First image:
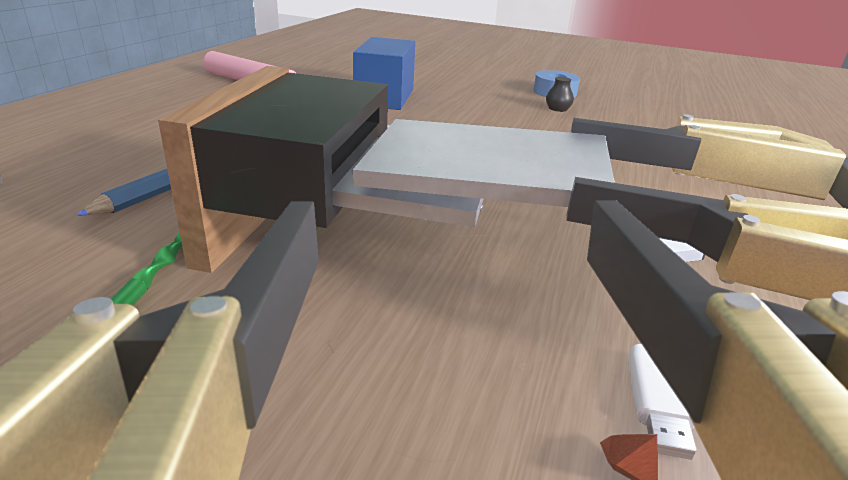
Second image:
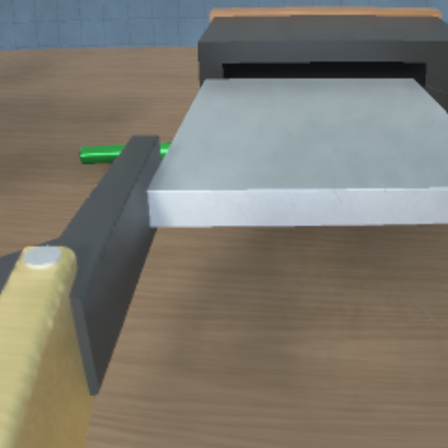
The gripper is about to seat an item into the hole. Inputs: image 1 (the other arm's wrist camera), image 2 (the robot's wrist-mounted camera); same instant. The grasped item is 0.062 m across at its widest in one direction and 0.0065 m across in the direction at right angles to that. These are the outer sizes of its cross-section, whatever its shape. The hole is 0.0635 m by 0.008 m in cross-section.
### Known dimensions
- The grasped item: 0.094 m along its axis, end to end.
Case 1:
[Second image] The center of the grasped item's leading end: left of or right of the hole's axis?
Left

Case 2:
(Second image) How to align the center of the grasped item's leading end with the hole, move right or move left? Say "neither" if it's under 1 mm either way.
Right

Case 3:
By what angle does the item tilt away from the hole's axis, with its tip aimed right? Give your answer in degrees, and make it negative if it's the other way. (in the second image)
0

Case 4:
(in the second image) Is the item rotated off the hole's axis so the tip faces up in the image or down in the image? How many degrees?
Down, 3 degrees

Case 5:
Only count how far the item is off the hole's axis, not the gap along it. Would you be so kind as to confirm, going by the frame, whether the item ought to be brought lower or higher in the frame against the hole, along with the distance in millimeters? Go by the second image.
Higher, 2 mm
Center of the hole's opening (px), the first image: (358, 137)
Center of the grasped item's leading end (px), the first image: (376, 148)
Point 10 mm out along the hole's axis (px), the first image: (380, 140)
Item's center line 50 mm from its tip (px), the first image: (495, 159)
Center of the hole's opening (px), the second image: (325, 74)
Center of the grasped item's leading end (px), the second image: (310, 88)
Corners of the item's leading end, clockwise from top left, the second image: (205, 79), (413, 78), (412, 99), (206, 100)
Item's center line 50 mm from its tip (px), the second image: (319, 134)
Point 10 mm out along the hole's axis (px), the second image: (327, 82)
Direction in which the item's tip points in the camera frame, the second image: [-0.03, -0.33, 0.94]
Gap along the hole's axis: 10 mm
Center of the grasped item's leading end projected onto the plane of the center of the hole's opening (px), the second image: (308, 80)
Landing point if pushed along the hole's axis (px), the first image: (354, 145)

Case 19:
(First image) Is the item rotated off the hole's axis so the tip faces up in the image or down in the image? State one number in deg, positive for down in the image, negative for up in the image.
3

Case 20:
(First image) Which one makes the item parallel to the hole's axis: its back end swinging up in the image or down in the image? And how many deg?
Down, 3 degrees
